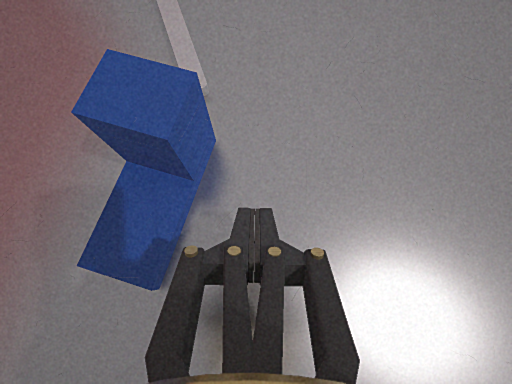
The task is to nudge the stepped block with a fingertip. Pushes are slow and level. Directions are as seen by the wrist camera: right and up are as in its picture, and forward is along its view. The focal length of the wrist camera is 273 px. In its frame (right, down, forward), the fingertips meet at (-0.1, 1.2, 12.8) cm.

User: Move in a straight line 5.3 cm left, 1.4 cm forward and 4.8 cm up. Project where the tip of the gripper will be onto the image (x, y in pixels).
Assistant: (152, 121)

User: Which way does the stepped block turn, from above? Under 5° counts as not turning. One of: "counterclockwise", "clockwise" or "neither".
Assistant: counterclockwise
